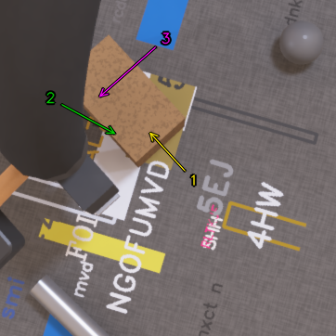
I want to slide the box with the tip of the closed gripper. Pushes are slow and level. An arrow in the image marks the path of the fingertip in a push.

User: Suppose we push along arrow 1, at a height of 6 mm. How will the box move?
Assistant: It slides along with almost no turn.
